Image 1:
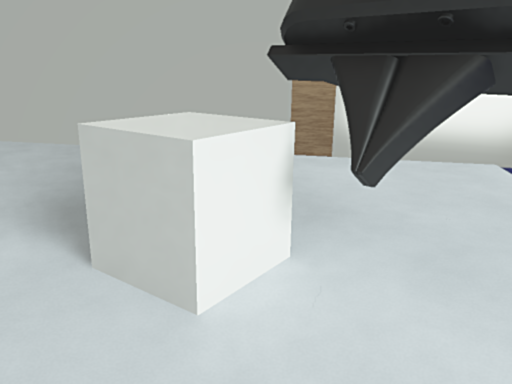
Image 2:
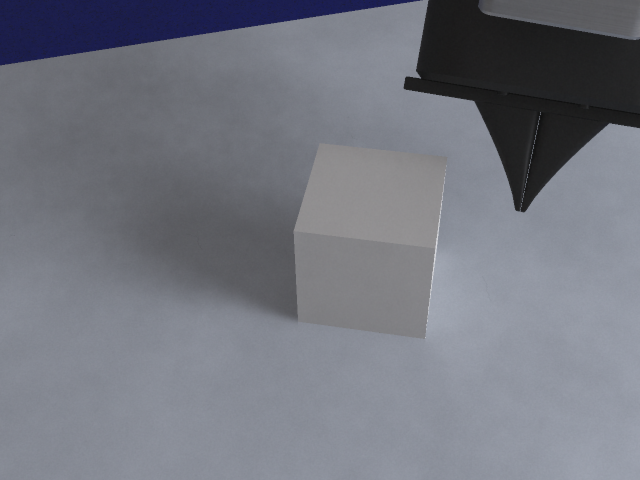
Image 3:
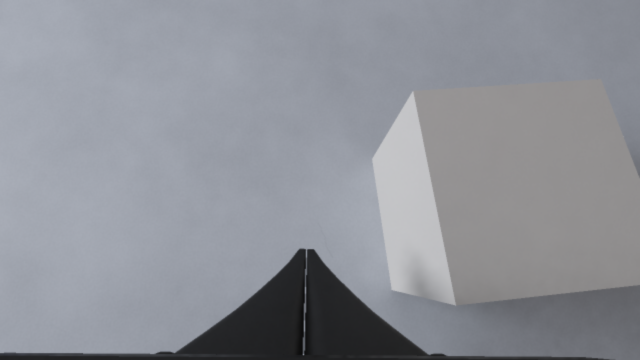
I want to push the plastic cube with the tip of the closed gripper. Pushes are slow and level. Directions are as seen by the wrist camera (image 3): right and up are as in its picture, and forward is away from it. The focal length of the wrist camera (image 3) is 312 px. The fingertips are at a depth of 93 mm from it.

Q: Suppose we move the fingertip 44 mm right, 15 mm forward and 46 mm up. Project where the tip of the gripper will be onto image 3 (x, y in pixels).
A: (435, 122)

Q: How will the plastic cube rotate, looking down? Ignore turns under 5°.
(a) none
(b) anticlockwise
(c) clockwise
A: c

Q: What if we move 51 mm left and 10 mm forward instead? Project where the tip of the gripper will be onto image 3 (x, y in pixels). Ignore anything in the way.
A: (153, 258)

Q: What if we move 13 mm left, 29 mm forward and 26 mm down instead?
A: (275, 311)

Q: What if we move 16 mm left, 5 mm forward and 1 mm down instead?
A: (255, 265)

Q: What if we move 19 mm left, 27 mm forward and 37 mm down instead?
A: (260, 342)
